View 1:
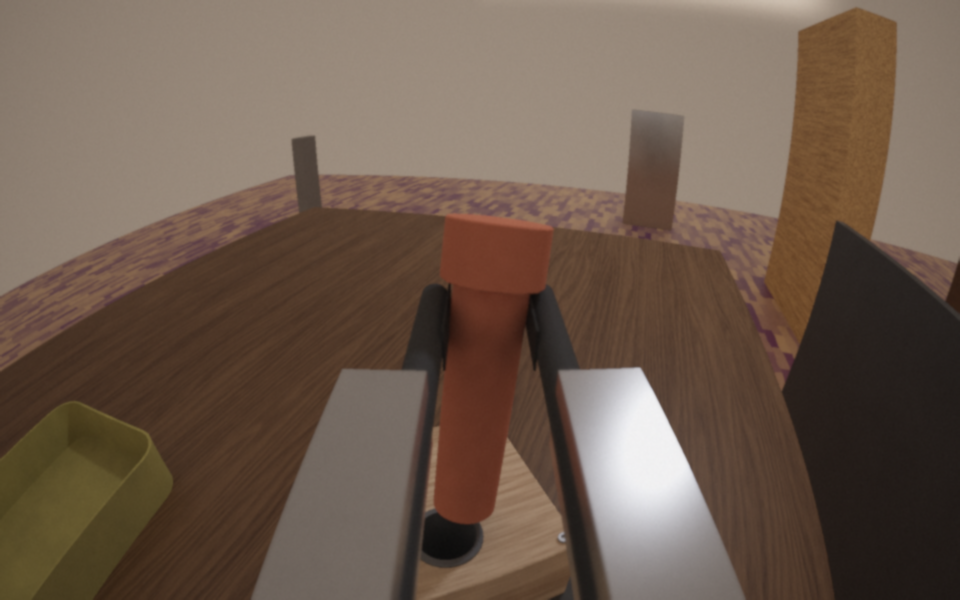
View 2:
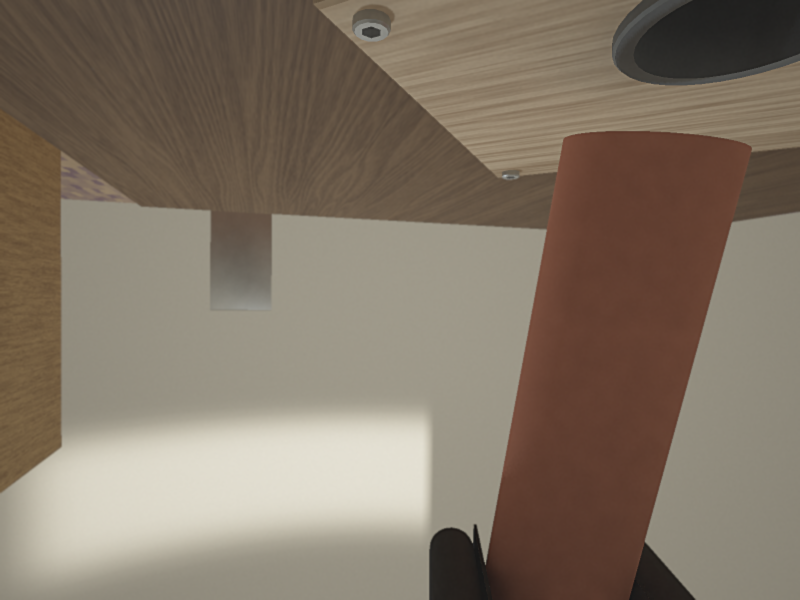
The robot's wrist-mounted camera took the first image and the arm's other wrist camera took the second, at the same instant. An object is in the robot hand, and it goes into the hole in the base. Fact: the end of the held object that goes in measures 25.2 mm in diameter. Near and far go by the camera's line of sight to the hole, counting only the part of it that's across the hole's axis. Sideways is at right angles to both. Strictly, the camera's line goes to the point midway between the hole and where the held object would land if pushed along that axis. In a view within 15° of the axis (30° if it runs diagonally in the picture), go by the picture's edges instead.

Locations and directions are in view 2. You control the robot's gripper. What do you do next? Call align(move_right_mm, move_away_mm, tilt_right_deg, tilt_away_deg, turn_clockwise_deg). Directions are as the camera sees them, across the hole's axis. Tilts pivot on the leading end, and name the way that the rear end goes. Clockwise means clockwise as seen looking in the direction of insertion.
align(10.7, -3.9, 11, -7, 0)
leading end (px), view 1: [464, 502]
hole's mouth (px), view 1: [446, 534]
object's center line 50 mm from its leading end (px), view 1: [477, 397]
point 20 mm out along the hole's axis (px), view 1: [443, 507]
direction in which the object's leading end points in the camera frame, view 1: [-0.11, 0.96, 0.25]
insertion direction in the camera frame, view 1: [0.00, 0.90, 0.44]
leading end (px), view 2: [650, 145]
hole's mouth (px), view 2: [742, 33]
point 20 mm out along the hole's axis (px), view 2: [738, 186]
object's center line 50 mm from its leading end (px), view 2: [583, 442]
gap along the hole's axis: 12 mm
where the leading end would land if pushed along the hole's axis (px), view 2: [651, 66]
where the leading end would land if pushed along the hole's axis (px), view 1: [464, 518]
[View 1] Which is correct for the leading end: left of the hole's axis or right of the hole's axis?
right
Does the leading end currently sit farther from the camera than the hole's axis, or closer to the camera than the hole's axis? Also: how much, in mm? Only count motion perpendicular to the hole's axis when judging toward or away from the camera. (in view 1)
farther, 8 mm
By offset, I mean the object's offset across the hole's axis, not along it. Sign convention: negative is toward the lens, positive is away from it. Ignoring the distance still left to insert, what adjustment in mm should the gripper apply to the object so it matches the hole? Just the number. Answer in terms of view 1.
-8
